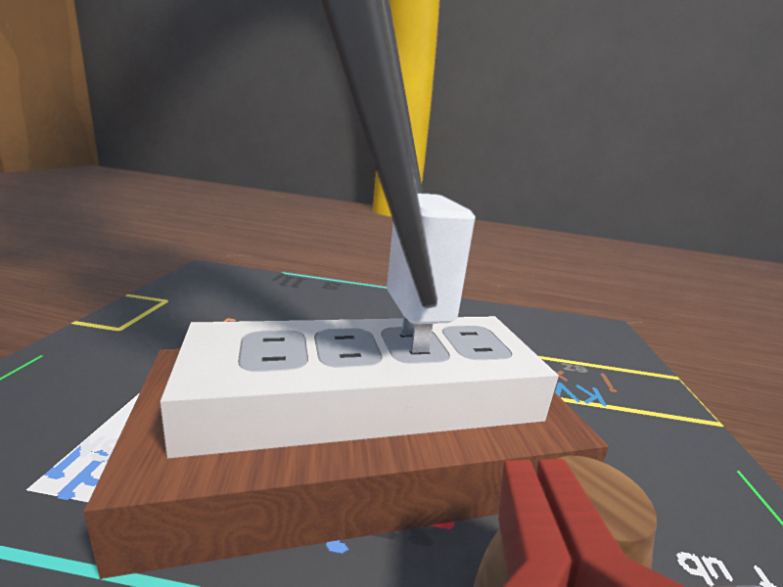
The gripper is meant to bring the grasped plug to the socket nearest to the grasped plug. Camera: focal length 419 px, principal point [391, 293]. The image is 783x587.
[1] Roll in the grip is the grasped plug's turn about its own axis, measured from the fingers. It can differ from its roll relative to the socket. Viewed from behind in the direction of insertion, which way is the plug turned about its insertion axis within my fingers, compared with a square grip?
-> Anticlockwise
